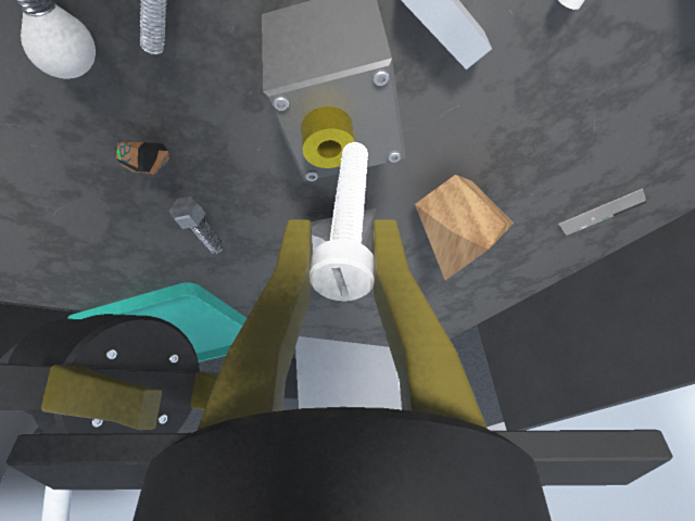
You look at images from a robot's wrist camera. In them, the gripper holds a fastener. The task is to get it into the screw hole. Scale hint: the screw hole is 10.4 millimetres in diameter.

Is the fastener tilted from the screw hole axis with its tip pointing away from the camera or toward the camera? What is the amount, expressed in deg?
away, 13 deg
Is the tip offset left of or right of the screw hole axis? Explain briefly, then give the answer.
Tip at (355, 153), screw hole at (329, 149)
Gap along the axis ≈ 13.2 mm
Pushed straight in, it lands at (351, 129)
Its miss has a component of 24.4 px right
Scale that way ≈ 2.43 px/mm
Offset = 24.4 / 2.43 = 10.0 mm
Answer: right
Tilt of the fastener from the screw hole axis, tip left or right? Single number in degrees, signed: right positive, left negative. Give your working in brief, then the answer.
Tip at (355, 153)
50 mm back along its center line: (345, 244)
If it were straight, that would be at (373, 263)
The difference has a component of 25.3 px left
At about 3.12 px/mm, that's 25.3 / 3.12 = 8.1 mm
Its tail end leans asin(8.1 / 50) = 9° that way, so its tip points right
Answer: 9
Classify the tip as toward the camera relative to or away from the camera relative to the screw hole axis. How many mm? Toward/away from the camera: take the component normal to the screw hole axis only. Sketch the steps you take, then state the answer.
Tip at (355, 153), screw hole at (329, 149)
Gap along the axis ≈ 13.2 mm
Pushed straight in, it lands at (351, 129)
Its miss has a component of 16.7 px toward the camera
Scale that way ≈ 1.81 px/mm
Offset = 16.7 / 1.81 = 9.2 mm
Answer: toward, 9.2 mm
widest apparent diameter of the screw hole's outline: 25 px
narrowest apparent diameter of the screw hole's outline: 18 px
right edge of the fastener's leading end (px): (367, 152)
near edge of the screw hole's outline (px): (327, 140)
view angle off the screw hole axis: 45 deg
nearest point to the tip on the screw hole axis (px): (332, 172)
